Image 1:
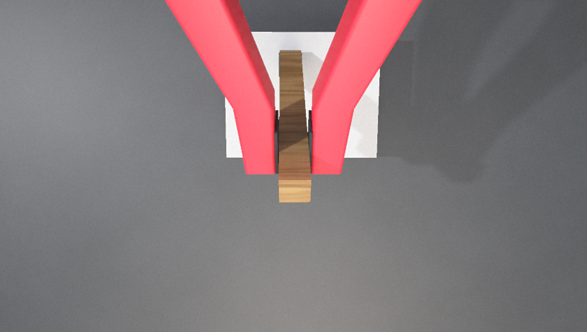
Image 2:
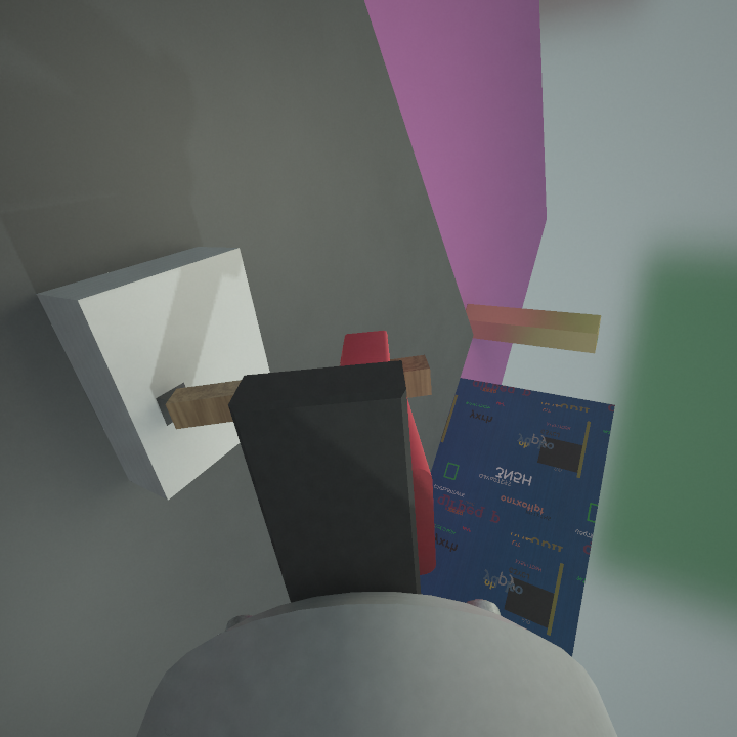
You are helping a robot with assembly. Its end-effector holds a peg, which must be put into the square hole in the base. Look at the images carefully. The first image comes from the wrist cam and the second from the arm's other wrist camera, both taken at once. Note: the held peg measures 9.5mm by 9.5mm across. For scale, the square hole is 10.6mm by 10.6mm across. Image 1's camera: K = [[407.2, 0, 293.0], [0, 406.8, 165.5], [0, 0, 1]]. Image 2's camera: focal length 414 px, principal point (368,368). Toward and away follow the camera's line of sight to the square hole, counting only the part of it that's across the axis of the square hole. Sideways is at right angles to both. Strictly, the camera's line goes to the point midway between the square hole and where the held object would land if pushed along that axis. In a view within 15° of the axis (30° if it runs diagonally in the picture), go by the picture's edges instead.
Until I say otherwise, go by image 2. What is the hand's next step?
Swing the peg's tail end 25° down in the image and 23° toward the camera, pivoting on its tip. Shift the peg 1.4 mm up in the image and 1.2 mm away from the camera. Then push it straight in.
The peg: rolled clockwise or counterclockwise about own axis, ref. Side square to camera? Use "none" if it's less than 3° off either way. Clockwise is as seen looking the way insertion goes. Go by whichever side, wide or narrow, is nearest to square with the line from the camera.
Counterclockwise
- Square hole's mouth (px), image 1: (290,64)
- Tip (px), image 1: (290,60)
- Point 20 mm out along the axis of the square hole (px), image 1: (290,60)
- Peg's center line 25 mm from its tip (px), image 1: (291,89)
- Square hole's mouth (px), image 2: (175,403)
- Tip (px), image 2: (176,408)
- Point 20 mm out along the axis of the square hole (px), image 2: (217,417)
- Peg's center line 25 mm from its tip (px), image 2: (253,398)
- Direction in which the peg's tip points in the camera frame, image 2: [-0.99, 0.13, 0.01]
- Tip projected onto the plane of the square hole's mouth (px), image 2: (170,406)
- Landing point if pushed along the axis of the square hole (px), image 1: (290,60)
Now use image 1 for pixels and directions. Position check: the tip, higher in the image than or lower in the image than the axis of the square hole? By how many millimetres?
1.9 mm higher
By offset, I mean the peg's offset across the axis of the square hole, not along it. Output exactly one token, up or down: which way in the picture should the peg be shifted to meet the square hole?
down
